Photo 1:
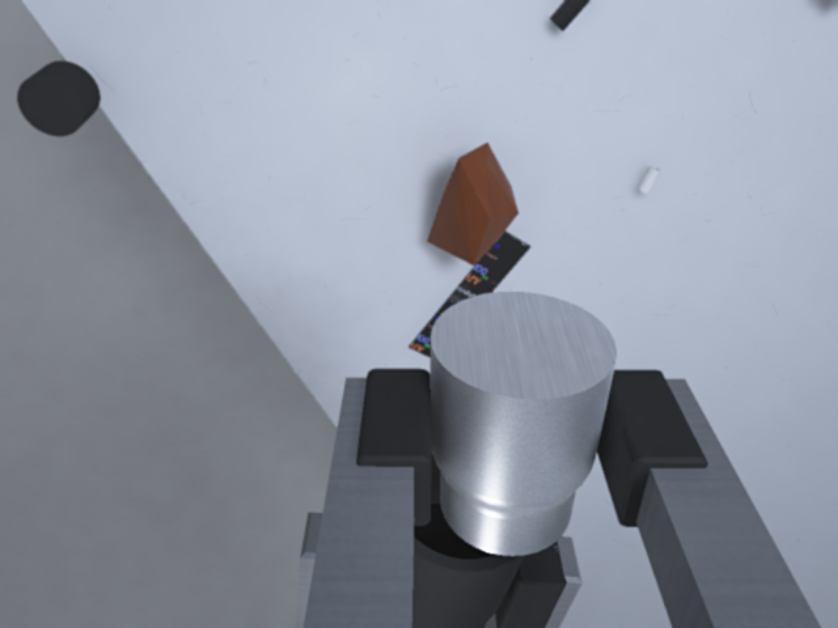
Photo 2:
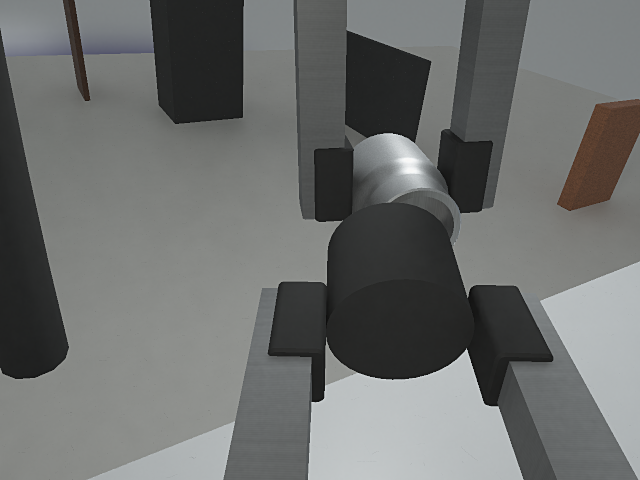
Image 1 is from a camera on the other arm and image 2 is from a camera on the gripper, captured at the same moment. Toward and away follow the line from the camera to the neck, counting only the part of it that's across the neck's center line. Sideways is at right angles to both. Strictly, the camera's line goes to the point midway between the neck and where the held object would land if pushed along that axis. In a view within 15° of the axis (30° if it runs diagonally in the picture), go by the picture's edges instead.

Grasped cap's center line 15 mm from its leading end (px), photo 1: (446, 538)
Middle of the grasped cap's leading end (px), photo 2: (388, 252)

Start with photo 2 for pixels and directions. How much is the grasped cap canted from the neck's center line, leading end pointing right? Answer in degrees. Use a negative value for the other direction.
11

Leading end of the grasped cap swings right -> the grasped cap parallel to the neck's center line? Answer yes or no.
No
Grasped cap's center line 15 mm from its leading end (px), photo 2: (394, 296)
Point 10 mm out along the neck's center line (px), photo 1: (501, 538)
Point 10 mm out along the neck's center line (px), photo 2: (429, 252)

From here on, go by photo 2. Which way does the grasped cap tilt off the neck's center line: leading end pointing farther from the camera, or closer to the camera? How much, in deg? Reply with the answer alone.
3° closer

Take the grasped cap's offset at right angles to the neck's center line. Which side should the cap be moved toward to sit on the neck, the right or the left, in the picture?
right

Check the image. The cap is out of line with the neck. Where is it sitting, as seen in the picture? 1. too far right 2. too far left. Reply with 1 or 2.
2
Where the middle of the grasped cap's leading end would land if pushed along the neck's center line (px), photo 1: (460, 484)
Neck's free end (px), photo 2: (416, 231)
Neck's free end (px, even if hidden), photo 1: (505, 501)
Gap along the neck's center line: 3.0 mm
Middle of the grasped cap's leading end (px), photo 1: (460, 495)
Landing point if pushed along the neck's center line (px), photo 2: (385, 246)

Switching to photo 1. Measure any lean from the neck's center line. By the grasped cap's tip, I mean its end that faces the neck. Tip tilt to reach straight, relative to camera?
6° away from the camera.

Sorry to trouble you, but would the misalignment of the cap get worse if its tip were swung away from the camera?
No

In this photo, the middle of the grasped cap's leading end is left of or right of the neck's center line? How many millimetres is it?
8.0 mm left
